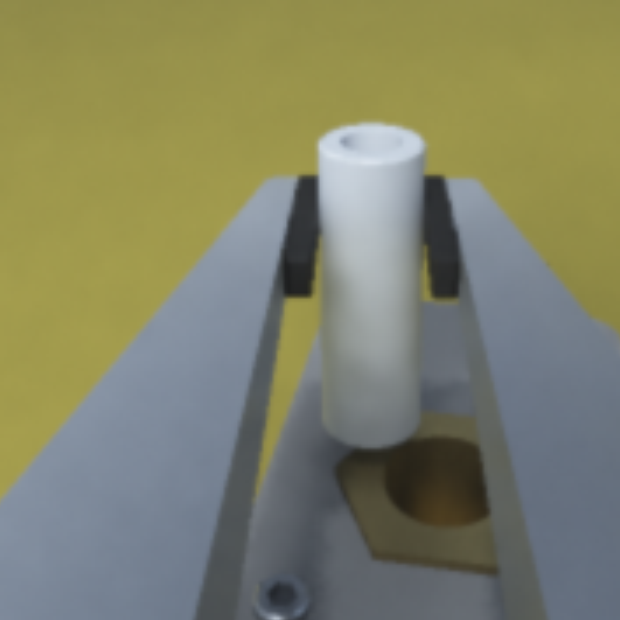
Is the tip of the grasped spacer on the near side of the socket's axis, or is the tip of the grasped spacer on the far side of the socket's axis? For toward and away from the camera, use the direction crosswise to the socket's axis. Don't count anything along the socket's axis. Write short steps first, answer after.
Tip at (371, 415), socket at (444, 479)
Gap along the axis ≈ 1.9 mm
Pushed straight in, it lands at (371, 430)
Its miss has a component of 46.5 px to the far side
Scale that way ≈ 7.12 px/mm
Offset = 46.5 / 7.12 = 6.5 mm
Answer: Far side
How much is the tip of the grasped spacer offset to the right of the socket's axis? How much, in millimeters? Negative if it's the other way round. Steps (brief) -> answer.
Tip at (371, 415), socket at (444, 479)
Gap along the axis ≈ 1.9 mm
Pushed straight in, it lands at (371, 430)
Its miss has a component of 73.0 px left
Scale that way ≈ 9.93 px/mm
Offset = 73.0 / 9.93 = 7.4 mm
Answer: -7.4
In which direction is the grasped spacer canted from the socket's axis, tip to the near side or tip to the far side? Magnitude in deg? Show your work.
Tip at (371, 415)
30 mm back along its center line: (371, 143)
If it were straight, that would be at (368, 150)
The difference has a component of 7.3 px to the far side
At about 4.32 px/mm, that's 7.3 / 4.32 = 1.7 mm
Its top leans asin(1.7 / 30) = 3° that way, so its tip points to the near side
Answer: 3 degrees to the near side
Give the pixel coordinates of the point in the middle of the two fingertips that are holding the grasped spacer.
(371, 192)
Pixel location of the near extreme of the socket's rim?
(446, 527)
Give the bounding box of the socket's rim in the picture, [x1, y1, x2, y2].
[383, 436, 505, 527]
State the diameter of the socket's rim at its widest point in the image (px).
123
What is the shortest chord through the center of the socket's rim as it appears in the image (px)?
90
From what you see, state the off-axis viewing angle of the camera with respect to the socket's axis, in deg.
47
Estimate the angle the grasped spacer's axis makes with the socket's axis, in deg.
3
